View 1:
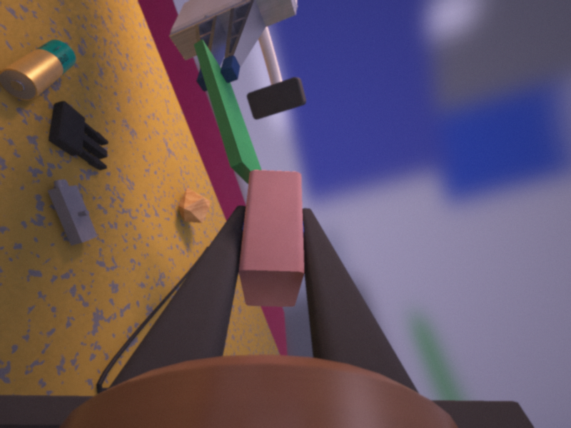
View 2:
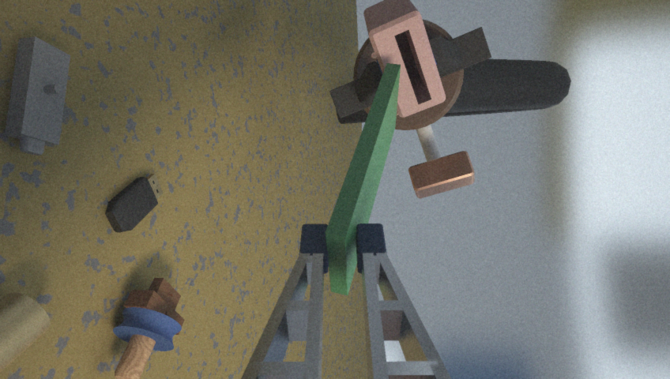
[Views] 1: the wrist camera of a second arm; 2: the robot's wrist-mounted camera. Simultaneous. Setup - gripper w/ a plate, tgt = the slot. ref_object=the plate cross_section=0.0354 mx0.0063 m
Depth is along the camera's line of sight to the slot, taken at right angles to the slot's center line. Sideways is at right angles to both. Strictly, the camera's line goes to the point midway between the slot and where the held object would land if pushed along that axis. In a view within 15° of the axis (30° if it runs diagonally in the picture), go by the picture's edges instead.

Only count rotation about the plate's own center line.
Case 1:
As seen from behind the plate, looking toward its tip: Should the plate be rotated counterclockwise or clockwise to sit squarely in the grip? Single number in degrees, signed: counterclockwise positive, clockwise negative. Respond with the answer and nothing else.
-2
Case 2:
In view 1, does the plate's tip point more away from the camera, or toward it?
toward
